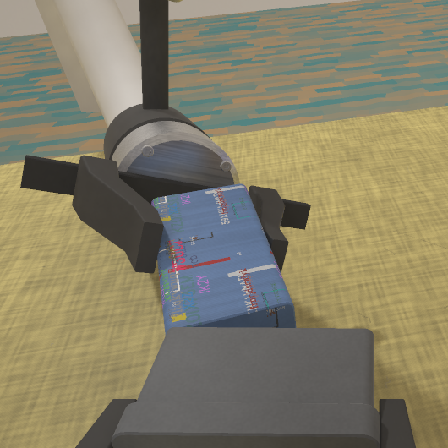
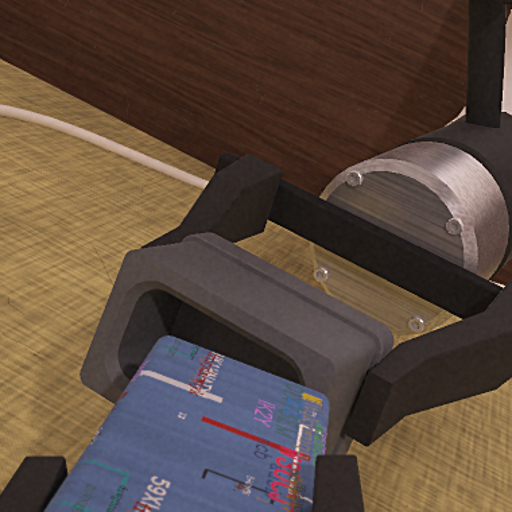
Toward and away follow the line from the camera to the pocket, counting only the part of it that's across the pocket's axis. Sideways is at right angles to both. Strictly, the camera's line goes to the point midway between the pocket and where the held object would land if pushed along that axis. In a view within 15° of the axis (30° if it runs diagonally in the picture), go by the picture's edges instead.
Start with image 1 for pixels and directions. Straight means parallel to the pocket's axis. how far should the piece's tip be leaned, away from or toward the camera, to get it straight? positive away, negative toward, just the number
+7°
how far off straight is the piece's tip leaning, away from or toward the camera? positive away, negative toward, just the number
-7°
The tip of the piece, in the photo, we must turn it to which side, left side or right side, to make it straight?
left
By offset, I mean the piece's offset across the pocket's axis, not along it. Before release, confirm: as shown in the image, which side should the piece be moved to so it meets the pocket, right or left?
Right
